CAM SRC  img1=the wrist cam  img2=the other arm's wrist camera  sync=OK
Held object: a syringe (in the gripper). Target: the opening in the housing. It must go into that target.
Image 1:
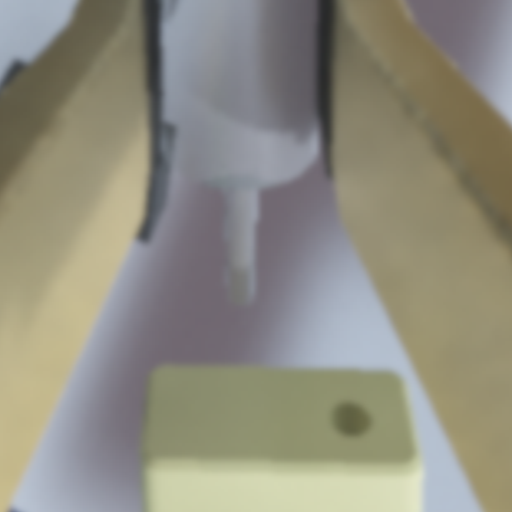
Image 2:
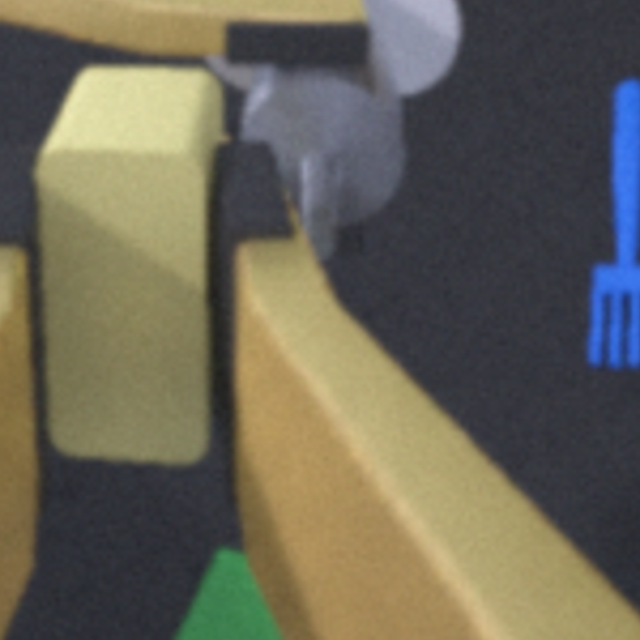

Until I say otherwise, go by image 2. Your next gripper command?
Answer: Move the syringe 18 mm left and 9 mm to the near side. Then guide it straight in.
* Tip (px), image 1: [240, 296]
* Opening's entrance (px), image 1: [350, 419]
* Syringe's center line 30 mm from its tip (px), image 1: [238, 73]
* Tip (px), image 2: [318, 245]
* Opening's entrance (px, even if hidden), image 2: [142, 134]
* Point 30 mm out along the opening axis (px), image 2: [176, 30]
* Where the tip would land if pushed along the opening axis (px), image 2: [317, 251]
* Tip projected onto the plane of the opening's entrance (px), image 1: [240, 304]
